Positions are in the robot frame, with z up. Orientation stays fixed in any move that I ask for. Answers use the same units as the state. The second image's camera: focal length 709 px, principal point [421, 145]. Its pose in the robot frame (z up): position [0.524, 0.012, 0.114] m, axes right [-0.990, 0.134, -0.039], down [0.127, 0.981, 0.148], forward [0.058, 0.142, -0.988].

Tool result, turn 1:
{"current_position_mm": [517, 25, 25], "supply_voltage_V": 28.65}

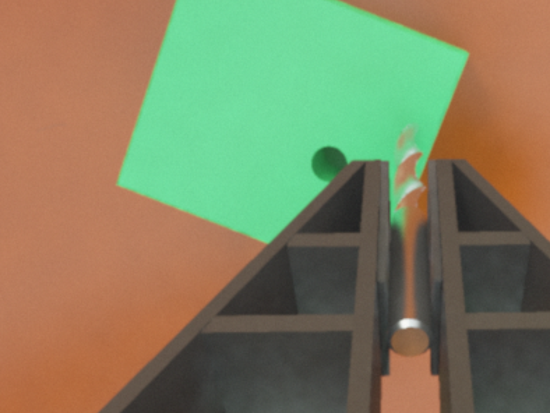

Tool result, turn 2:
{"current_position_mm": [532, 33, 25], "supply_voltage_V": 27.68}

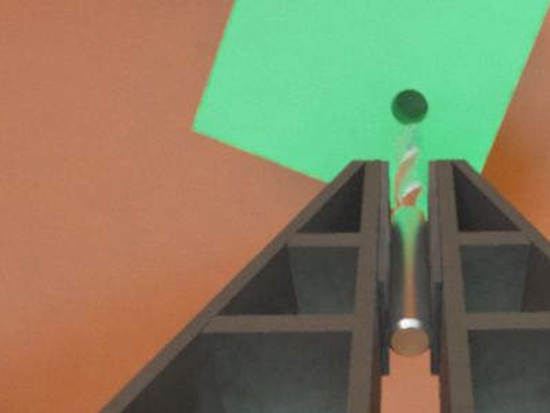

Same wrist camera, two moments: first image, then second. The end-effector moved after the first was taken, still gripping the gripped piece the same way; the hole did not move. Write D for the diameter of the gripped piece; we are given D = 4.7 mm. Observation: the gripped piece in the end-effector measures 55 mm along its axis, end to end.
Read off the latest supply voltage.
27.68 V
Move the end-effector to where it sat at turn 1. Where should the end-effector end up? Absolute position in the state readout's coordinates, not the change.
[517, 25, 25]
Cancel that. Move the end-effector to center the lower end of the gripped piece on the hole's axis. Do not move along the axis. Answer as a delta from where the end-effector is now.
[-1, -4, 0]
